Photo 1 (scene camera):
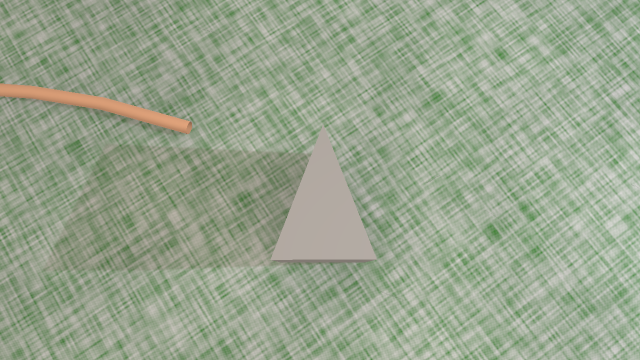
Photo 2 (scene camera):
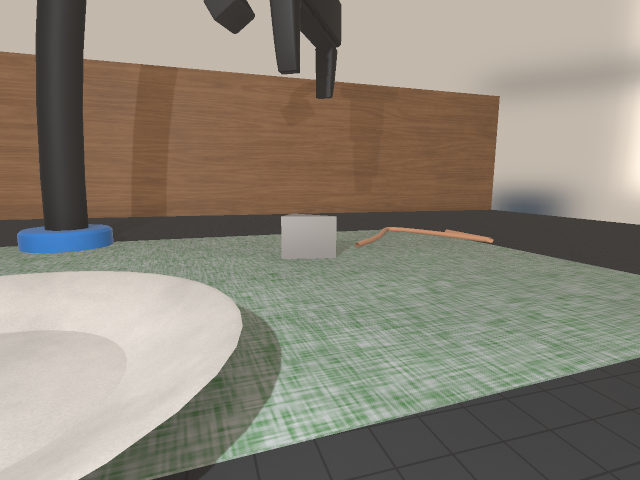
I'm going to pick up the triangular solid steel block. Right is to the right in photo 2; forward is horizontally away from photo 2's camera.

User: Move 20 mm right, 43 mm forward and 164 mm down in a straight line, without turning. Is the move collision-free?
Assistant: No.
